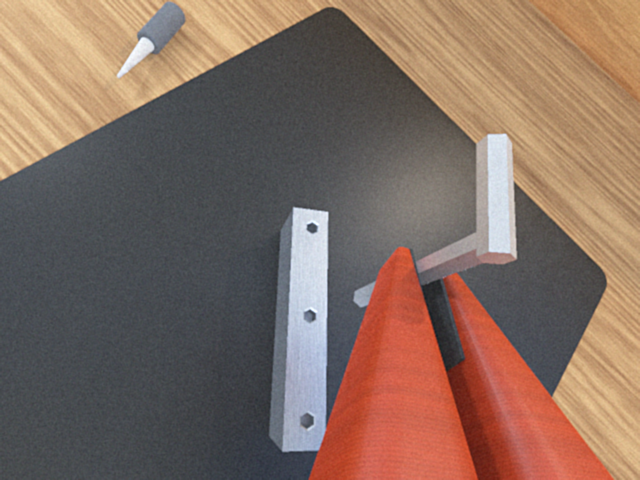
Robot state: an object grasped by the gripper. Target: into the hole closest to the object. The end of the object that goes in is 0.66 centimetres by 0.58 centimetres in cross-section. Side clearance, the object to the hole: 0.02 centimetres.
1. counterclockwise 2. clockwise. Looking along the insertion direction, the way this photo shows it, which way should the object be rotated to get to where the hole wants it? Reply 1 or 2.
1
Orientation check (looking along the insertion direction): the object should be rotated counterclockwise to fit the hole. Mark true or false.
True
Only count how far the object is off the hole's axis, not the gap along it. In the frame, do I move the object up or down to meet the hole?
up
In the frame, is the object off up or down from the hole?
down
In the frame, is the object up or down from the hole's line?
It's down from the line in the frame.
